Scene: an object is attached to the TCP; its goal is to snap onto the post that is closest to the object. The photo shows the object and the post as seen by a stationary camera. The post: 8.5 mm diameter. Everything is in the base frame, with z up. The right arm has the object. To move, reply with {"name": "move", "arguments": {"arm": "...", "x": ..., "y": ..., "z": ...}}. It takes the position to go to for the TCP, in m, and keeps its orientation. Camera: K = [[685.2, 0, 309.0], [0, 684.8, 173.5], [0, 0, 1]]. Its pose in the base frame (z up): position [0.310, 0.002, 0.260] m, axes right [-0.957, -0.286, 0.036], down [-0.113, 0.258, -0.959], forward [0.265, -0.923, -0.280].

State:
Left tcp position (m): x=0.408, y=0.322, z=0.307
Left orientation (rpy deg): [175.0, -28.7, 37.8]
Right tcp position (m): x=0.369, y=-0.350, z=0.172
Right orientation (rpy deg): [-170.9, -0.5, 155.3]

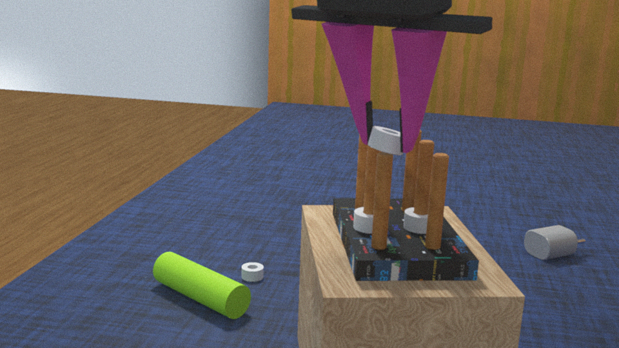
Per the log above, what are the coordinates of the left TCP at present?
x=0.408, y=0.322, z=0.307

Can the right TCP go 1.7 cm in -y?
{"name": "move", "arguments": {"arm": "right", "x": 0.369, "y": -0.367, "z": 0.172}}
